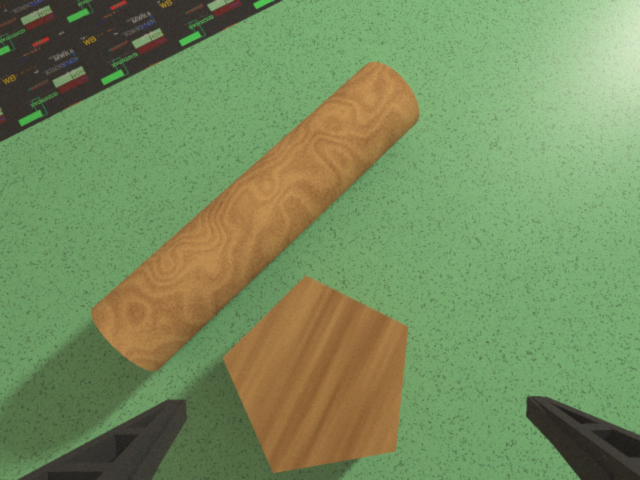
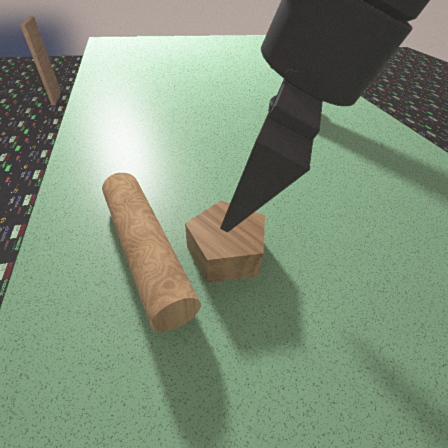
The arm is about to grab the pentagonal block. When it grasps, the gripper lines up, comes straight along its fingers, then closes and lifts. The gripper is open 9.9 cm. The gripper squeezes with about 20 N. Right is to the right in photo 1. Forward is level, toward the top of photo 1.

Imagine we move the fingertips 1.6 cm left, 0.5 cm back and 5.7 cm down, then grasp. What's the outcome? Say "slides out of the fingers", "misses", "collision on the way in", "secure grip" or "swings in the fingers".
secure grip

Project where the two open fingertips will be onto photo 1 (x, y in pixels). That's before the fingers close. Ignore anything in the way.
[189, 403] and [424, 401]

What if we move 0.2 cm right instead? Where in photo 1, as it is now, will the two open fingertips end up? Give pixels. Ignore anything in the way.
[193, 409] and [533, 406]
